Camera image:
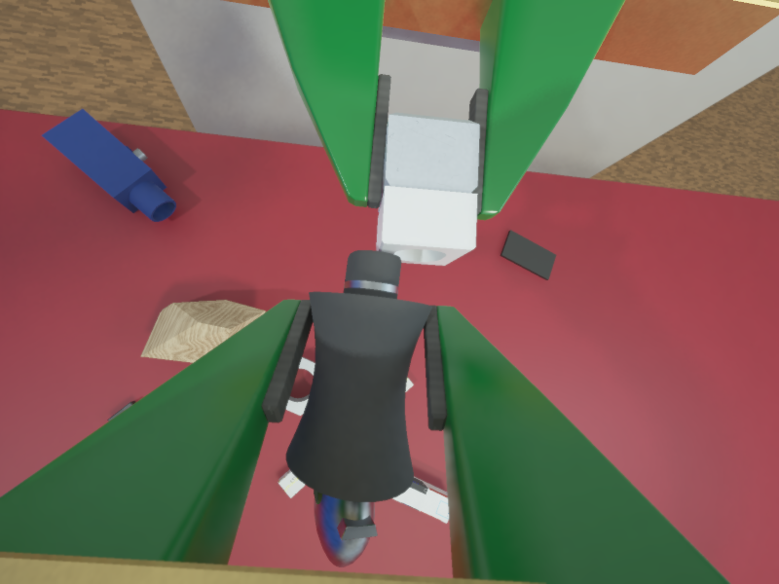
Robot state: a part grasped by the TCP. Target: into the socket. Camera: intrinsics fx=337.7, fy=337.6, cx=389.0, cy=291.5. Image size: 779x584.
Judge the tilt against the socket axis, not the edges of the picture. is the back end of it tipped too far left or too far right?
left
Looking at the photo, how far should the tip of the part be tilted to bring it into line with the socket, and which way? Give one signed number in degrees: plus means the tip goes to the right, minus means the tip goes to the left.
-4°
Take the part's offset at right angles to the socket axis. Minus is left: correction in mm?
8.8 mm
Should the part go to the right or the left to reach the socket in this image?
The right
